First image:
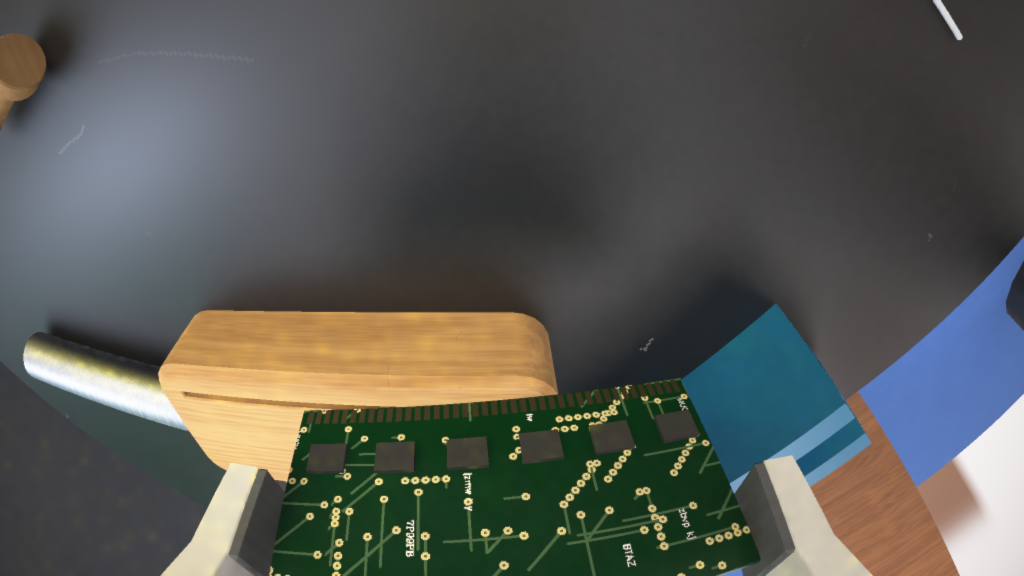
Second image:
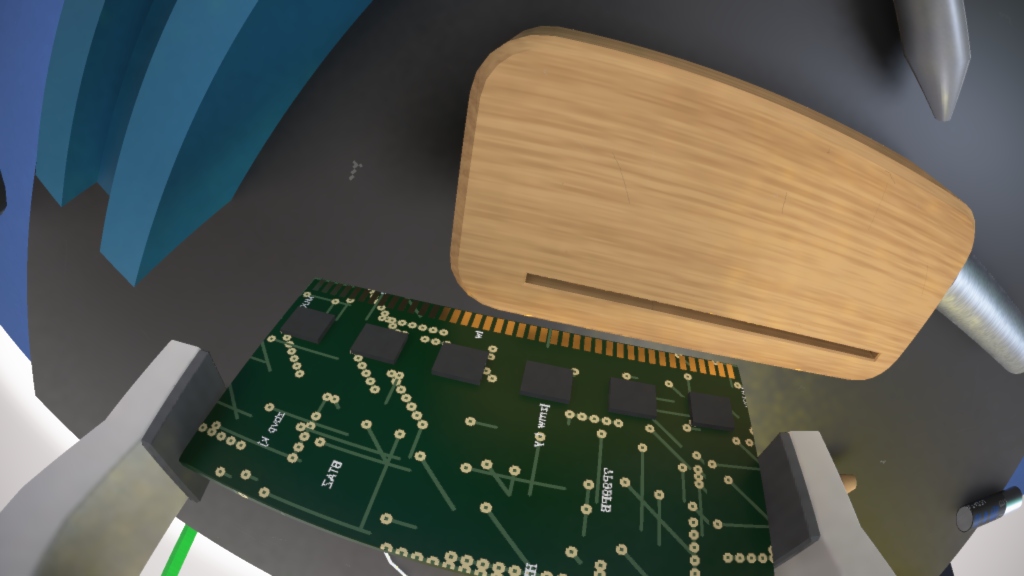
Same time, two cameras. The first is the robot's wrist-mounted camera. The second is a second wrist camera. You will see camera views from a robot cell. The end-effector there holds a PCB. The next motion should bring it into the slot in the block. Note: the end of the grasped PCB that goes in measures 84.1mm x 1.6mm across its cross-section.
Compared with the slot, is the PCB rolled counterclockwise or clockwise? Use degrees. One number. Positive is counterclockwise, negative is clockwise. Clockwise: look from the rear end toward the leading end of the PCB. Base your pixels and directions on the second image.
3

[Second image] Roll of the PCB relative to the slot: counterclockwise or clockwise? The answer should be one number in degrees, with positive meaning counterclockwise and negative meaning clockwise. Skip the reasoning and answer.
3

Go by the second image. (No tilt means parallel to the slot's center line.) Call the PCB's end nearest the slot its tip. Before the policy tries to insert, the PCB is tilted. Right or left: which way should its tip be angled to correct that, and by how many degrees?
Left, 3 degrees

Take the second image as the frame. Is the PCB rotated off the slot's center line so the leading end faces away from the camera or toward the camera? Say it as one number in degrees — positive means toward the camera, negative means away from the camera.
-1

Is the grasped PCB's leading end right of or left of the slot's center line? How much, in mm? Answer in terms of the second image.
left, 40.4 mm
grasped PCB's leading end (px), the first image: [493, 402]
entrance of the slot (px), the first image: [321, 407]
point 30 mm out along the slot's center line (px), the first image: [291, 519]
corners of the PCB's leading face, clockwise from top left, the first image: [312, 409], [672, 378], [670, 383], [314, 414]
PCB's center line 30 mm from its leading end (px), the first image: [508, 533]
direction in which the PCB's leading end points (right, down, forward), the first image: [-0.11, -0.58, 0.81]
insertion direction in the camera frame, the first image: [-0.05, -0.58, 0.81]
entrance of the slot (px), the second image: [737, 325]
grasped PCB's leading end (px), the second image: [522, 325]
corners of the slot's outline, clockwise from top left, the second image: [535, 276], [875, 353], [870, 359], [533, 285]
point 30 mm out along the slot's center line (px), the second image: [779, 457]
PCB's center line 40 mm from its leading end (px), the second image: [468, 533]
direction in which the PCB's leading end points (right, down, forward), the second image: [0.18, -0.59, 0.79]
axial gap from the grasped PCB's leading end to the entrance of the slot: 3.6 mm
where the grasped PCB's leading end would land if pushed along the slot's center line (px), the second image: [524, 312]
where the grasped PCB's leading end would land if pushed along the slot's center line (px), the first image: [493, 389]

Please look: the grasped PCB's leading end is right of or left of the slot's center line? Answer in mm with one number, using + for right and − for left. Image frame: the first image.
38.1
